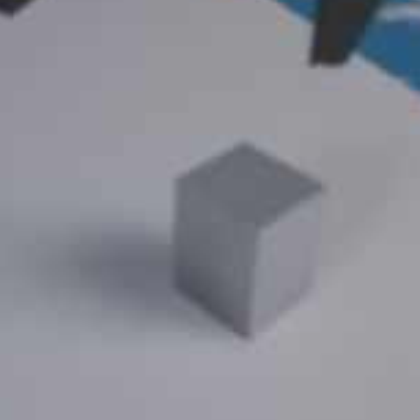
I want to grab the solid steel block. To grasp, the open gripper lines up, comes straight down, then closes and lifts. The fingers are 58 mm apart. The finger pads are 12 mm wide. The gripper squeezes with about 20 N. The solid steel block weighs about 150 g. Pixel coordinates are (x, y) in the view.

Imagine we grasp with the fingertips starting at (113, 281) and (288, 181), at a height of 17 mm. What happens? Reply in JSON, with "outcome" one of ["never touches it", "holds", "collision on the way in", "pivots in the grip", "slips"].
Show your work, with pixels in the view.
Way in: clear.
The fingers overlap it by 16 mm from their tips.
Width at the pads: 23 mm
Once gripped, the pads press on it head-on.
Weight: about 150 g
Center of mass: (246, 240), 10 mm horizontally from the middle of where it's gripped
The pads can hold that.
Answer: {"outcome": "holds"}
